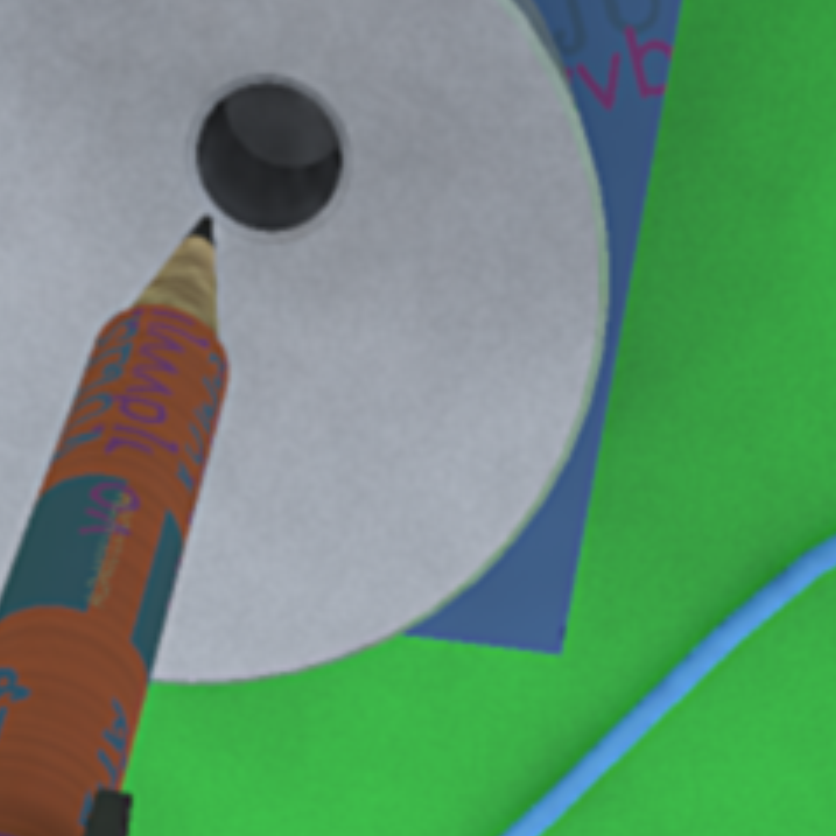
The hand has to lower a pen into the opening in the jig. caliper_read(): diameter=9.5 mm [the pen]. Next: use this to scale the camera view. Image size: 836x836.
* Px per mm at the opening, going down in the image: 12.6
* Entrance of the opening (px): (268, 160)
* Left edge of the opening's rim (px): (194, 160)
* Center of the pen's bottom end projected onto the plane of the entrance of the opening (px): (218, 194)
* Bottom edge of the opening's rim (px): (271, 234)
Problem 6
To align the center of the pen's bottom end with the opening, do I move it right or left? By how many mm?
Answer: Right, 4.2 mm
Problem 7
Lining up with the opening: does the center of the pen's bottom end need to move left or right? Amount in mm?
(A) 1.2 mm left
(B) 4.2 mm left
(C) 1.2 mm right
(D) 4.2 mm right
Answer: D
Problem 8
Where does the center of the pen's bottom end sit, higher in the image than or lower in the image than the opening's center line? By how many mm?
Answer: Lower, 2.6 mm
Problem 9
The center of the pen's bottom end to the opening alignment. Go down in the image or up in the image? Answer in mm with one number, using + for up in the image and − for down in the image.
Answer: 2.6
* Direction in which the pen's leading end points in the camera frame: [0.05, -0.65, 0.76]
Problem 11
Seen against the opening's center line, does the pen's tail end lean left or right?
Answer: Left
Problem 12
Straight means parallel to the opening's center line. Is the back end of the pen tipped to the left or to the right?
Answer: left
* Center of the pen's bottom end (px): (206, 220)
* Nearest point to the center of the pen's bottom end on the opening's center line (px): (259, 186)
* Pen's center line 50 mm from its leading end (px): (84, 606)
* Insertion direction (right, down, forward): [0.00, -0.47, 0.88]
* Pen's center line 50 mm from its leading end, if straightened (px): (113, 438)
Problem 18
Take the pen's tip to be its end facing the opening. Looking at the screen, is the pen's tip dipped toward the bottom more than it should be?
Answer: No
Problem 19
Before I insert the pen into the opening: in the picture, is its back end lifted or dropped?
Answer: Dropped
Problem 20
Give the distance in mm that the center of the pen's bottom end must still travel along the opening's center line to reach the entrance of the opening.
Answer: Hard to tell from nearly end-on: probably 4 to 22 mm. A look from the side would help.
